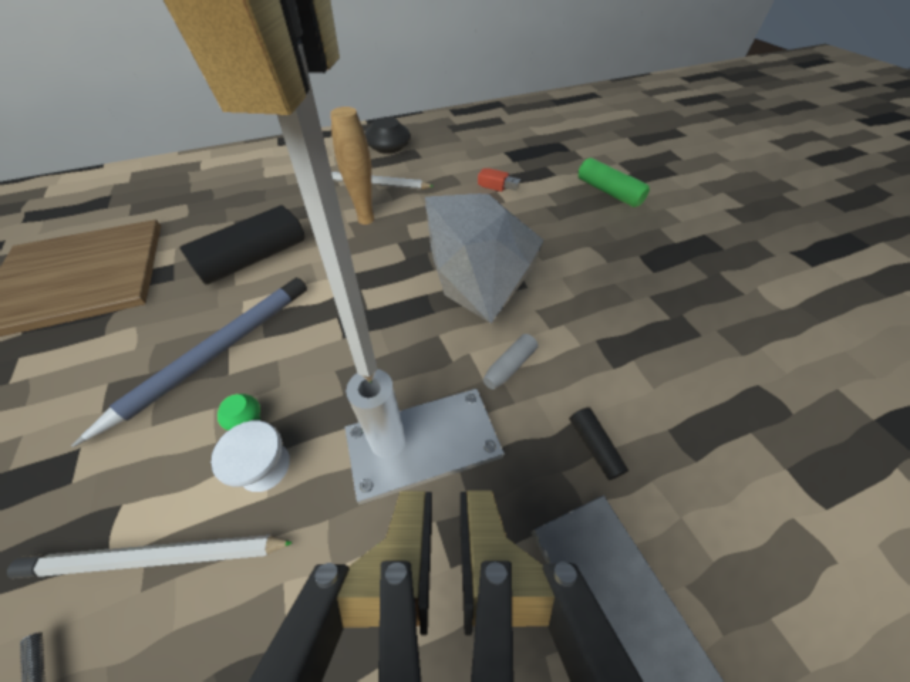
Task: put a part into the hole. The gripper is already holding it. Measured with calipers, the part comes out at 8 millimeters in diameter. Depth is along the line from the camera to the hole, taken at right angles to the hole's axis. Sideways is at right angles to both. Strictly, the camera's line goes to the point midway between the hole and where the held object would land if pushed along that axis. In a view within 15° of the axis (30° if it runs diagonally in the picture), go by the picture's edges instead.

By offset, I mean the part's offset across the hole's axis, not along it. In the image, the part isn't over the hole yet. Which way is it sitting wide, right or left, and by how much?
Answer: Right, 1 mm
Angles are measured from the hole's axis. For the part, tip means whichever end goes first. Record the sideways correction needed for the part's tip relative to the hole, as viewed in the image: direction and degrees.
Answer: Right, 2°
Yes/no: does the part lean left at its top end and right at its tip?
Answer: no
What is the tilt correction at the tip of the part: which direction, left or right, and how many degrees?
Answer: Right, 2°
